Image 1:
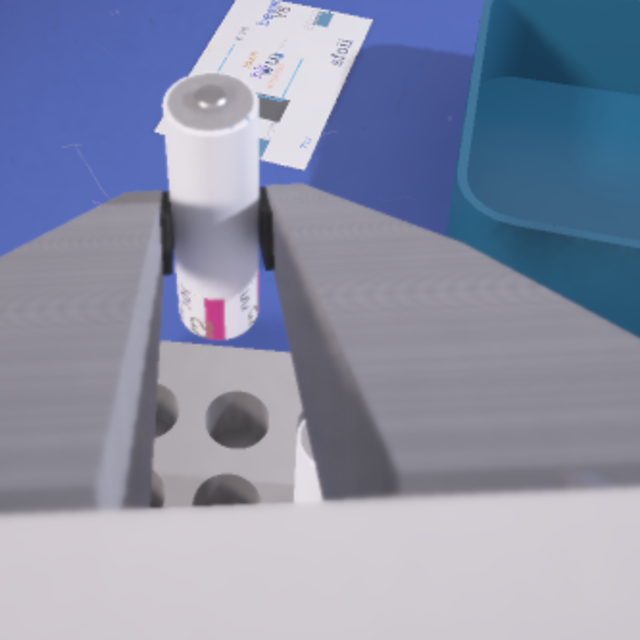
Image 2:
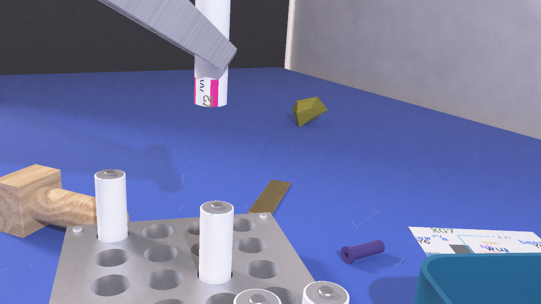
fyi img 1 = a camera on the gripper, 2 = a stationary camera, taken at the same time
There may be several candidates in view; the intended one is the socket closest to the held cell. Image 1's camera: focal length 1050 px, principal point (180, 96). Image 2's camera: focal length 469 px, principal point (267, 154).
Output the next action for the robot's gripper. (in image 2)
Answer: It's lined up and straight, so push it straight in.
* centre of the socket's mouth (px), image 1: (227, 506)
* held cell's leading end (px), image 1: (219, 308)
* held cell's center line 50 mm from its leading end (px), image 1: (210, 100)
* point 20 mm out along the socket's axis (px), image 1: (225, 459)
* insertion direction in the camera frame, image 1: [0.05, 0.75, 0.66]
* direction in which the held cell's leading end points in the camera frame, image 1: [0.05, 0.75, 0.66]
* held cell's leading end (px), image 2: (210, 103)
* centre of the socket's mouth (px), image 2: (207, 249)
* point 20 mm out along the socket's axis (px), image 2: (207, 212)
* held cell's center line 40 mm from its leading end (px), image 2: (212, 8)
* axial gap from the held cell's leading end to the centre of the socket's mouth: 72.5 mm
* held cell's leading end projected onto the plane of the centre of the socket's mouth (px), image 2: (206, 249)
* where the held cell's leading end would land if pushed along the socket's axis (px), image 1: (226, 506)
